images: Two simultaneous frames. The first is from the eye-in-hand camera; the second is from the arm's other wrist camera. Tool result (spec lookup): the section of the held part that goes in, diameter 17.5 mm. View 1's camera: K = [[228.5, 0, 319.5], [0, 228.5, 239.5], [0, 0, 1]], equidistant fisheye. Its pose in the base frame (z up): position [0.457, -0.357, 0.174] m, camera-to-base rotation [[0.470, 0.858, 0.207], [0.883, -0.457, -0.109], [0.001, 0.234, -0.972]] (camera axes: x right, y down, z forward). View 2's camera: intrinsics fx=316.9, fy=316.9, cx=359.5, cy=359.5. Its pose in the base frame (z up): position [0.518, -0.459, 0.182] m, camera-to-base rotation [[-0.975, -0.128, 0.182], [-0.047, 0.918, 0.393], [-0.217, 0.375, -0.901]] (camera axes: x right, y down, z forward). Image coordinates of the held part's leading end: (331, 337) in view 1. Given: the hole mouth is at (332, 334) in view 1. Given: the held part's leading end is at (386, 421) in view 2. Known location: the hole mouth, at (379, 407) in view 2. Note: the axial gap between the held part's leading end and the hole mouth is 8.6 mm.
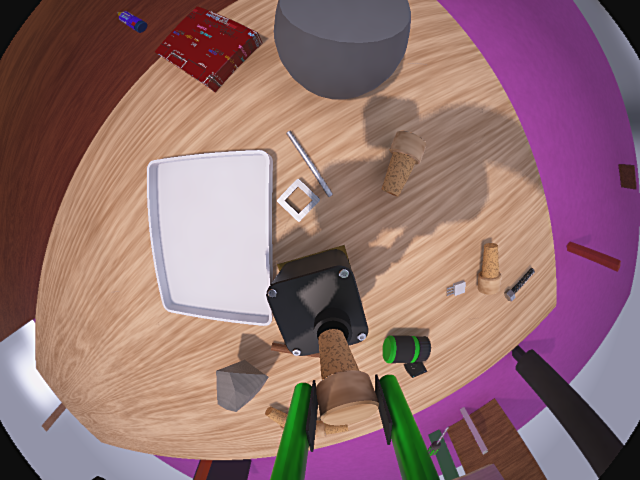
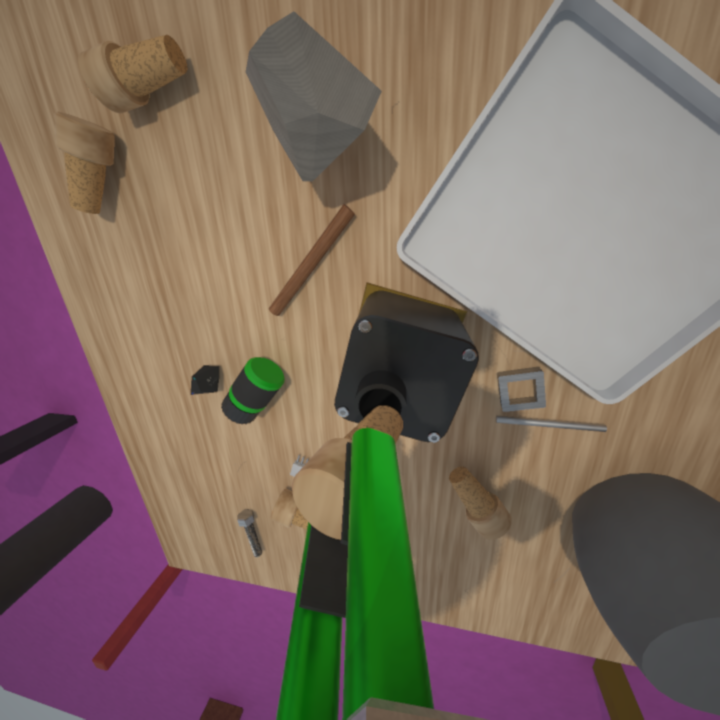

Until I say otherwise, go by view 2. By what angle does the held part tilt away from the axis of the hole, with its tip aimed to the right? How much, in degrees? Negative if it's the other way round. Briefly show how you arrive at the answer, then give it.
Tip at (386, 421)
30 mm back along its center line: (351, 470)
If it were straight, that would be at (381, 476)
The difference has a component of 30.8 px to the left
At about 3.19 px/mm, that's 30.8 / 3.19 = 9.7 mm
Its rear end leans asin(9.7 / 30) = 19° that way, so its tip points to the right
So: +19
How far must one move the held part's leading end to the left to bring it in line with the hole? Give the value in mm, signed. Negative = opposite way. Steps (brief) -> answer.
Tip at (386, 421), hole at (379, 407)
Gap along the axis ≈ 8.6 mm
Pushed straight in, it lands at (387, 409)
Its miss has a component of 8.0 px to the right
Scale that way ≈ 2.39 px/mm
Offset = 8.0 / 2.39 = 3.3 mm
So: +3.3
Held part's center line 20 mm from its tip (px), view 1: (338, 367)
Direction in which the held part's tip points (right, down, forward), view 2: [0.44, -0.37, 0.82]
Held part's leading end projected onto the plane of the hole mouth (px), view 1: (330, 329)
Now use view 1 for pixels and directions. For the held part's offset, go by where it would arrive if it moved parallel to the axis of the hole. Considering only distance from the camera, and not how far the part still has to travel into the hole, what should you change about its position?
Move it farther from the camera
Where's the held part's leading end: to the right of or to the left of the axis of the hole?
Left
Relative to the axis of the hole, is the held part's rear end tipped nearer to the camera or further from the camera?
Further
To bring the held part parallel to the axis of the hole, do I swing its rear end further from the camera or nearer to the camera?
Nearer
